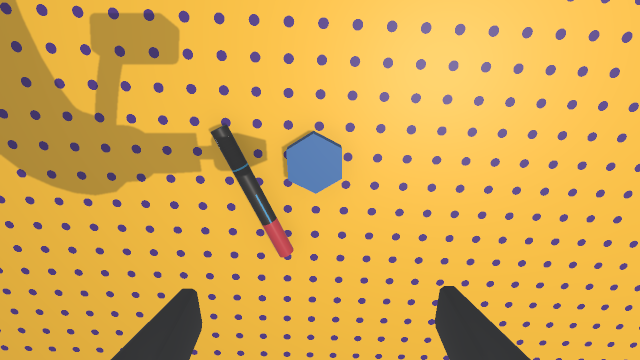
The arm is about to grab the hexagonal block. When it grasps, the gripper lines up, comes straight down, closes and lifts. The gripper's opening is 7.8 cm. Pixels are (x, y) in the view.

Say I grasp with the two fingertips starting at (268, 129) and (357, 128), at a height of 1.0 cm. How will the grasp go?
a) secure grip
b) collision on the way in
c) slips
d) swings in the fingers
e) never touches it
c
